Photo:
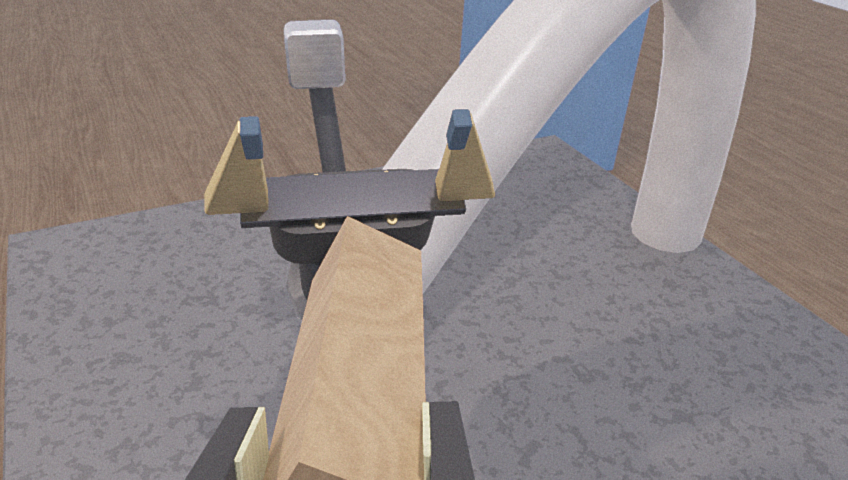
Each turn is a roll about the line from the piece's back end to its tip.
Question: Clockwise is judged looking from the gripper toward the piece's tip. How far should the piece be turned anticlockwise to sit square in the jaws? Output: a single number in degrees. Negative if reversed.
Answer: +30
